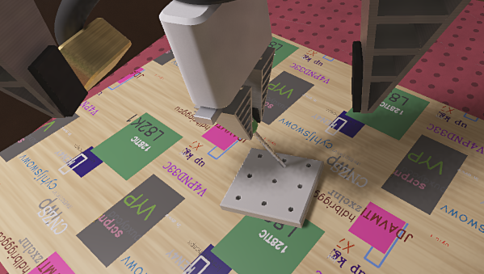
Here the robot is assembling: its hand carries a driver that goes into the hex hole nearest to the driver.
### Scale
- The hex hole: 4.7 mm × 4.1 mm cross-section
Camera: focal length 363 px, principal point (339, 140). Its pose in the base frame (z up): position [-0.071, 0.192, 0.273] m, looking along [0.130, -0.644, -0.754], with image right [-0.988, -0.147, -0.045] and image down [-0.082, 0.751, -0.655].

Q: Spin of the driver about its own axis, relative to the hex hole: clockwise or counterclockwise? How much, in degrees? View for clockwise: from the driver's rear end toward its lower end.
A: Unclear from this view: somewhere between 60 degrees clockwise and 13 degrees counterclockwise. I'd look again from closer, or from another side.
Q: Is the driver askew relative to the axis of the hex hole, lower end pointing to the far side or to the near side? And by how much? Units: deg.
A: 11 degrees to the near side
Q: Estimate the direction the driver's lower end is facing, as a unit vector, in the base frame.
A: [-0.40, 0.01, -0.92]
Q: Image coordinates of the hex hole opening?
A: (284, 160)
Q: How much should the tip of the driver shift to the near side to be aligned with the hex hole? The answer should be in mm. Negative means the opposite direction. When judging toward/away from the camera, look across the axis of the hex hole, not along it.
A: -7.4
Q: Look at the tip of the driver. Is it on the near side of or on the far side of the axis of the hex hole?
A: Near side
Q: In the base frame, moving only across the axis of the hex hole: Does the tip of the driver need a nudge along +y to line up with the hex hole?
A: No
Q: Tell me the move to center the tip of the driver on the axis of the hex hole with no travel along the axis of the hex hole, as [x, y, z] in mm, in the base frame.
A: [2.2, -7.2, 0.0]
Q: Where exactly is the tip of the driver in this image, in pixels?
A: (284, 166)
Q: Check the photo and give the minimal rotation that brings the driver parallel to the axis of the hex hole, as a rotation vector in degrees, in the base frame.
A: [-1, -23, 0]
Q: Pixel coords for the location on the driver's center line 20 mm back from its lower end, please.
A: (272, 152)
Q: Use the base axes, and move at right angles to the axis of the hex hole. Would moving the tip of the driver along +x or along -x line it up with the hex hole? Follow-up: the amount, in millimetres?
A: 2.2 mm +x
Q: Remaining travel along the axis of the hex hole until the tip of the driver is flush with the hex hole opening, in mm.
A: 0.8 mm
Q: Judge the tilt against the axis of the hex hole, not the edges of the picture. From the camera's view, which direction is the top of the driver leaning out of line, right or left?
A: Left
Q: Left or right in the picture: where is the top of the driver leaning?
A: Left
